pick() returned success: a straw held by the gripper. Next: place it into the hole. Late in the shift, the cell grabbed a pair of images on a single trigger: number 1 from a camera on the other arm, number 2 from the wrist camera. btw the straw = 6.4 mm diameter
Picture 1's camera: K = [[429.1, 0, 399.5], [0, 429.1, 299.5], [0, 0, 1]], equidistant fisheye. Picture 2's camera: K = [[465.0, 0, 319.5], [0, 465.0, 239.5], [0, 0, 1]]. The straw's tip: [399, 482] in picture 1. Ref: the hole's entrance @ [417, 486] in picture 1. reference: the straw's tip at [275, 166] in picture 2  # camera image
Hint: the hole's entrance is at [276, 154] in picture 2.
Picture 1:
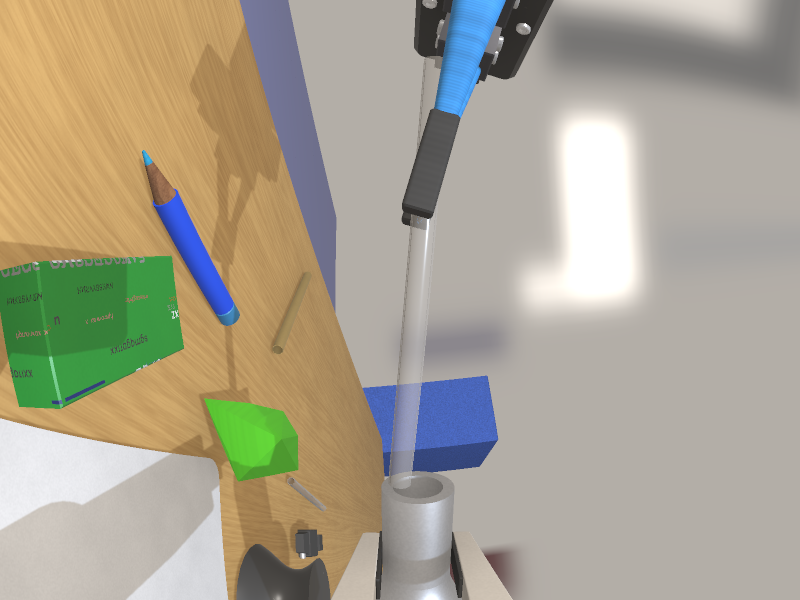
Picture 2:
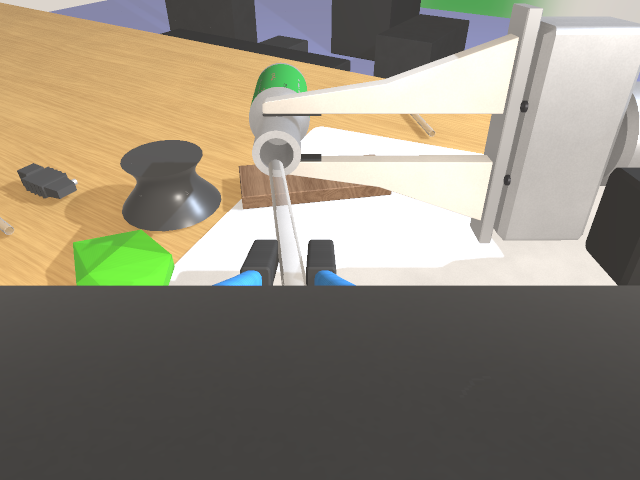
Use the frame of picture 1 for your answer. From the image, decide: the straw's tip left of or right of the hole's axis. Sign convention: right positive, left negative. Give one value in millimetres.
-5.2

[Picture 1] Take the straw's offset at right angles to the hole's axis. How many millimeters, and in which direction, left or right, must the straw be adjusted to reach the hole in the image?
5.2 mm, right

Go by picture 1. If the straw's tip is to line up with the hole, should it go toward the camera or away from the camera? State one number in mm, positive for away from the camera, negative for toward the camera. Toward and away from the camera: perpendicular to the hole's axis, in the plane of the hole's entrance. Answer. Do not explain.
-0.5

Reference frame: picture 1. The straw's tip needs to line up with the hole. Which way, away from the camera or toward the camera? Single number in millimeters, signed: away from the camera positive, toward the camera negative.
-0.5

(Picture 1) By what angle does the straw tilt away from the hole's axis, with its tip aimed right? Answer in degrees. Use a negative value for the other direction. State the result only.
-5

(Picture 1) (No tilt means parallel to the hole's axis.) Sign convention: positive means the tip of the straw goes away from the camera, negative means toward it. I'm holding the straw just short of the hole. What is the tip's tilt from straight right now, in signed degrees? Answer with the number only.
5
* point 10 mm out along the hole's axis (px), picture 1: [418, 454]
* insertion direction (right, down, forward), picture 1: [0.00, 1.00, 0.05]
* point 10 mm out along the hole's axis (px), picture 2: [275, 163]
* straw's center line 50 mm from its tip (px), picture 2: [283, 214]
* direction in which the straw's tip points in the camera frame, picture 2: [-0.13, -0.45, 0.88]
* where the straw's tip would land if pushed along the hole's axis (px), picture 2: [275, 165]
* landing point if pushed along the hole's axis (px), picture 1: [399, 485]

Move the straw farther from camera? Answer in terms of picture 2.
No

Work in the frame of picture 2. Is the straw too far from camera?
Yes
